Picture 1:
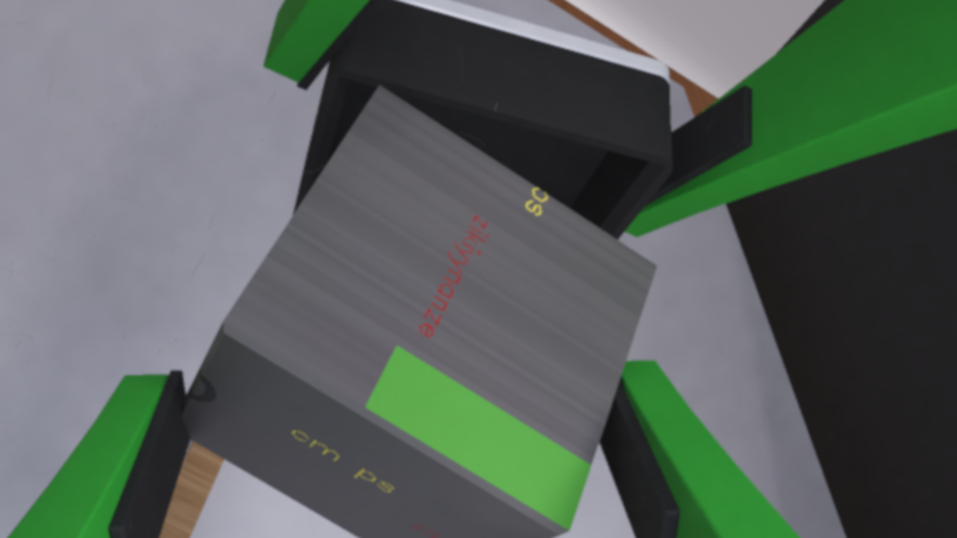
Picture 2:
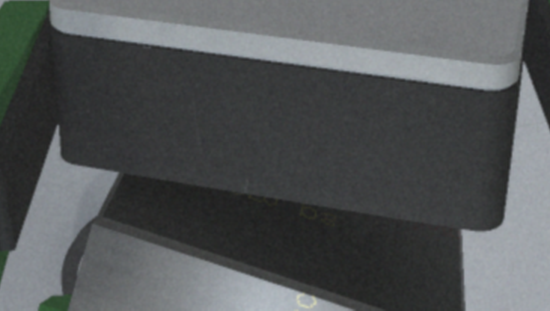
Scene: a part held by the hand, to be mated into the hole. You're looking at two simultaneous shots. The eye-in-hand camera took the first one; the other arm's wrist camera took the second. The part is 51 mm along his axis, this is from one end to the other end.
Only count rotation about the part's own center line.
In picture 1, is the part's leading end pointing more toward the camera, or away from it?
away

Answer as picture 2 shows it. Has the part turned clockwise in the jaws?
no
